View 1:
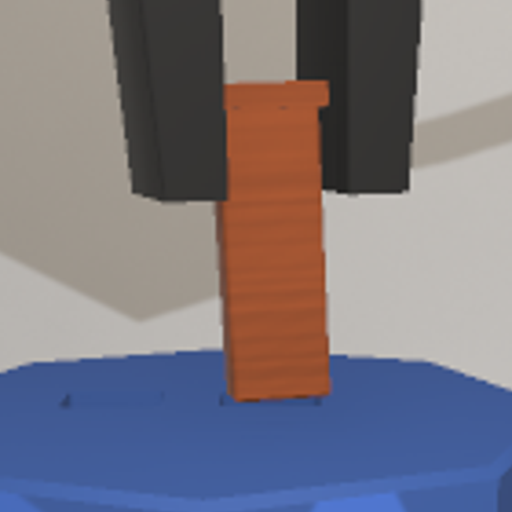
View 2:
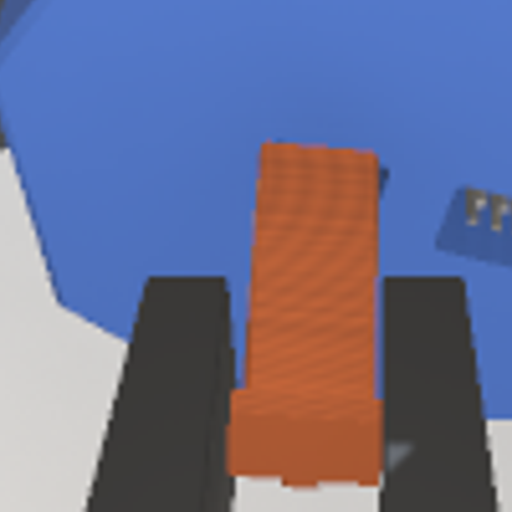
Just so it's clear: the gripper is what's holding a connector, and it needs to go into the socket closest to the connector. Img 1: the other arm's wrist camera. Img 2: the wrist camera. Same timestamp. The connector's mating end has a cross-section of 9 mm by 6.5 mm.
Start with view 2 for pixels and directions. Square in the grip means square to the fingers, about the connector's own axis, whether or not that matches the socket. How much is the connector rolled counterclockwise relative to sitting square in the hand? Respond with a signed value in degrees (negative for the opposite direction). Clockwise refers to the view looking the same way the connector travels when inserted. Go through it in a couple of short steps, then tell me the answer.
Across its tip, its midline runs from (258, 169) to (374, 179)
Square in the fingers, that would run from (258, 175) to (374, 174)
So it's rolled about 7° clockwise
Answer: -7
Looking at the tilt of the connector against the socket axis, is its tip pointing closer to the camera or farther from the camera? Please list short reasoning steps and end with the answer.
Tip at (316, 174)
20 mm back along its center line: (308, 372)
If it were straight, that would be at (301, 352)
The difference has a component of 20.4 px farther from the camera
At about 10.4 px/mm, that's 20.4 / 10.4 = 2.0 mm
Its rear end leans asin(2.0 / 20) = 6° that way, so its tip points closer to the camera
Answer: Closer
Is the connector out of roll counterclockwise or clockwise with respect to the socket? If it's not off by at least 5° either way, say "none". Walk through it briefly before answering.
Across its tip, its midline runs from (258, 169) to (374, 179)
Matched to the socket, that would run from (259, 162) to (372, 186)
So it's rolled about 9° counterclockwise
Answer: Counterclockwise
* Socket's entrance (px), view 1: (269, 398)
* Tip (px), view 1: (278, 396)
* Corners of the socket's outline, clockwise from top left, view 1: (221, 391), (318, 390), (320, 406), (218, 406)
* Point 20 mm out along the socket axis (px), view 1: (267, 174)
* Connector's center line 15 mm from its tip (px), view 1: (268, 228)
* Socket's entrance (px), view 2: (321, 187)
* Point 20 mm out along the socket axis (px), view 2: (307, 365)
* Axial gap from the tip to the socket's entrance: 0.6 mm
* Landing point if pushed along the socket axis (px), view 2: (316, 170)
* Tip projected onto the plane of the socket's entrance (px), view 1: (278, 402)
